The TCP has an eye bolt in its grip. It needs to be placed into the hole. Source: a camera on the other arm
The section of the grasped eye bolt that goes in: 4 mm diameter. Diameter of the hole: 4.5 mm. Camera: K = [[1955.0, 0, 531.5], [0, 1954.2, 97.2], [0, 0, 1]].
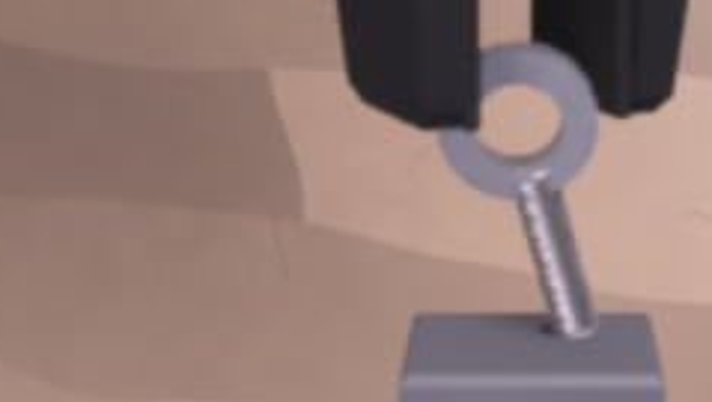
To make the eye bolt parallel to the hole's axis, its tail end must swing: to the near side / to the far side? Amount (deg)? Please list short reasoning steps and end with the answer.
If it were straight, the eye bolt would be seen about 74° from end-on
It's seen about 62° from end-on
Its tail end leans 74 - 62 = 12° to the near side, so its tip points to the far side
Answer: 12° to the far side

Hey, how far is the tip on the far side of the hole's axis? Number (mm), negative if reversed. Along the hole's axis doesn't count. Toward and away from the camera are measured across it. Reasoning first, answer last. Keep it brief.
Tip at [576, 328], hole at [565, 329]
Gap along the axis ≈ 0.7 mm
Pushed straight in, it lands at [576, 337]
Its miss has a component of 7.2 px to the near side
Scale that way ≈ 3.41 px/mm
Offset = 7.2 / 3.41 = 2.1 mm
Answer: -2.1

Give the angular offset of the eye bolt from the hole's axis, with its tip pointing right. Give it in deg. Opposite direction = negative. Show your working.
Tip at [576, 328]
20 mm back along its center line: [515, 115]
If it were straight, that would be at [577, 93]
The difference has a component of 61.2 px left
At about 12.34 px/mm, that's 61.2 / 12.34 = 5.0 mm
Its tail end leans asin(5.0 / 20) = 14° that way, so its tip points right
Answer: 14

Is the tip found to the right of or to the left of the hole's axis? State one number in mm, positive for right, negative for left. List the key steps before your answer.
Tip at [576, 328], hole at [565, 329]
Gap along the axis ≈ 0.7 mm
Pushed straight in, it lands at [576, 337]
Its miss has a component of 11.4 px right
Scale that way ≈ 11.85 px/mm
Offset = 11.4 / 11.85 = 1.0 mm
Answer: 1.0

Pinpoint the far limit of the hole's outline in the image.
[565, 322]
